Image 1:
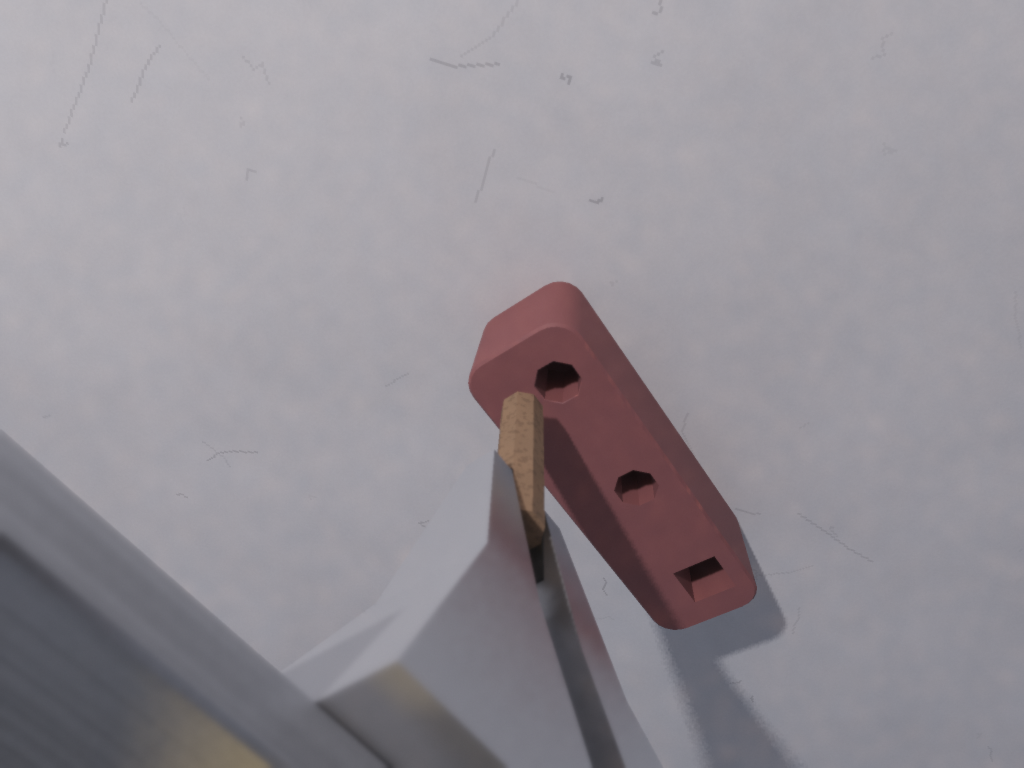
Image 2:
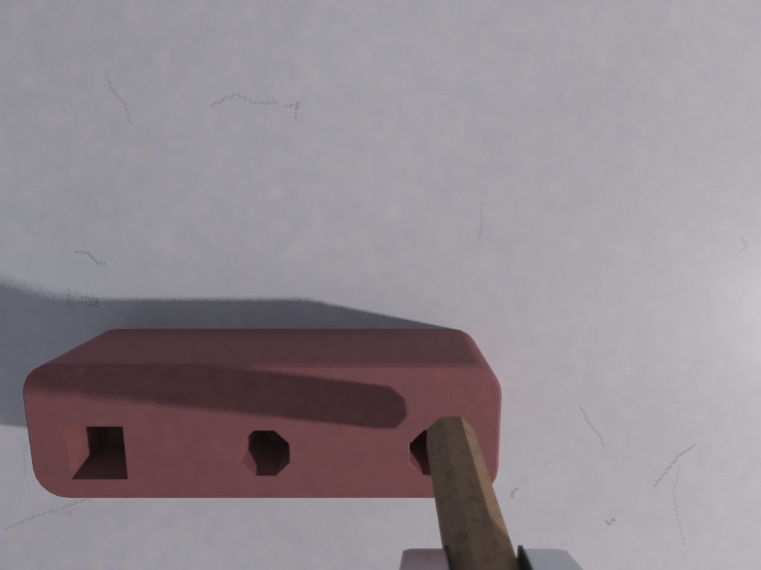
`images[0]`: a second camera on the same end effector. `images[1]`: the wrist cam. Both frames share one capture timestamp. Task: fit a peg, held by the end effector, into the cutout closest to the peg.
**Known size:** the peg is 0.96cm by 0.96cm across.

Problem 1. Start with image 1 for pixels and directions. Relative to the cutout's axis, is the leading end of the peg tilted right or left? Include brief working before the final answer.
Leading end at (522, 410)
30 mm back along its center line: (519, 480)
If it were straight, that would be at (509, 485)
The difference has a component of 8.7 px right
At about 4.91 px/mm, that's 8.7 / 4.91 = 1.8 mm
Its tail end leans asin(1.8 / 30) = 3° that way, so its leading end points left
Answer: Left
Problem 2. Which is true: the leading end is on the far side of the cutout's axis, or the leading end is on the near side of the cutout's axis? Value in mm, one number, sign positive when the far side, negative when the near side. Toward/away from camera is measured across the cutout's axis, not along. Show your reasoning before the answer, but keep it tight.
Image 1: leading end at (522, 410), cutout at (558, 382)
Image 2: leading end at (450, 437), cutout at (433, 453)
Let g be the gap along the axis, d the offset away from image 1's camera, and s the offset to the right in image 1
s ≈ -7.9 mm
In image 1 it looks 7.4 mm out along the axis: 0.48 g + 0.88 d + 0.04 s = 7.4
In image 2 it looks -2.4 mm out along the axis: 0.49 g - 0.69 d + 0.54 s = -2.4
Solving: g = 9.1 mm, d = 3.8 mm
Answer: 3.8
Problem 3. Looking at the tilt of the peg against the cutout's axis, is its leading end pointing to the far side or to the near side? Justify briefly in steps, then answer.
If it were straight, the peg would be seen about 31° from end-on
It's seen about 28° from end-on
Its tail end leans 31 - 28 = 3° to the near side, so its leading end points to the far side
Answer: Far side
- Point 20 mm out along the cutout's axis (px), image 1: (554, 425)
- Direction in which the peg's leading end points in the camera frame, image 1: [0.03, -0.44, 0.90]
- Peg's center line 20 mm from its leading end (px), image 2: (465, 502)
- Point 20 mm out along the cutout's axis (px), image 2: (444, 506)
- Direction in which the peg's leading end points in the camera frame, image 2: [0.00, -0.26, 0.96]
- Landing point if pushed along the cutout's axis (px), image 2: (444, 418)
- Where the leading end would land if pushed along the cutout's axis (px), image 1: (525, 391)
